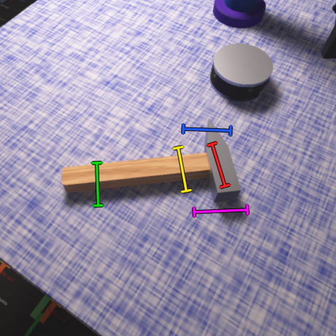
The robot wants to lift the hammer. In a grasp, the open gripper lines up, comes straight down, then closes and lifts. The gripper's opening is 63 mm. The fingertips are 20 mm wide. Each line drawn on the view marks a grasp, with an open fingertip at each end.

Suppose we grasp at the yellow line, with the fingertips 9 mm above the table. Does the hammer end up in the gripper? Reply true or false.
true
